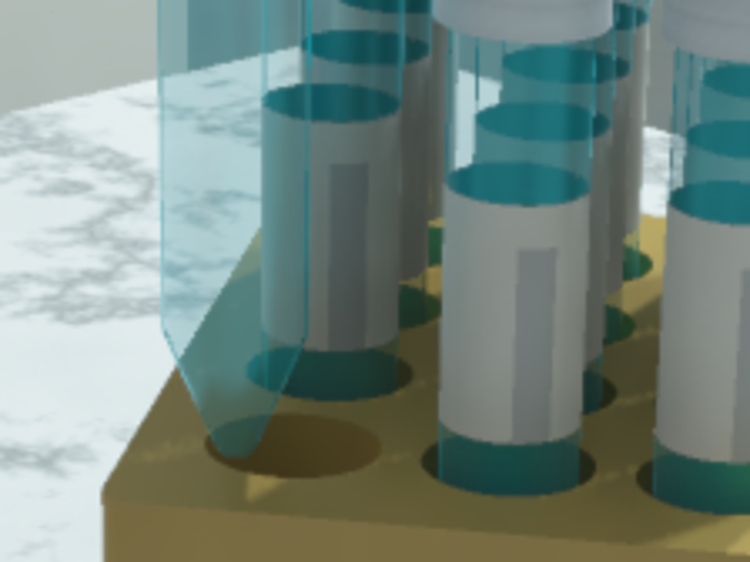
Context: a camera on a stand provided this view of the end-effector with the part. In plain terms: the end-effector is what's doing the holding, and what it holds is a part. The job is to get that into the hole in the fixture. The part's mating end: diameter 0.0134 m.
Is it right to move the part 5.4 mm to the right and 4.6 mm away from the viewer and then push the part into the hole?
Yes. It's already straight, so go ahead.

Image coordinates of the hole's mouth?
(293, 445)

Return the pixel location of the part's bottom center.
(235, 450)

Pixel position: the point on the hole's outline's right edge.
(382, 446)

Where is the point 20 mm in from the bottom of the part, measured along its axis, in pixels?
(235, 247)

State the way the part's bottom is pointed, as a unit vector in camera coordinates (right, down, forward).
[-0.09, 0.89, 0.44]

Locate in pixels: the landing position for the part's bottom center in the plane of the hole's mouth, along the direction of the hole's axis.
(235, 462)

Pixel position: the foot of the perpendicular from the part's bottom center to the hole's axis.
(293, 433)
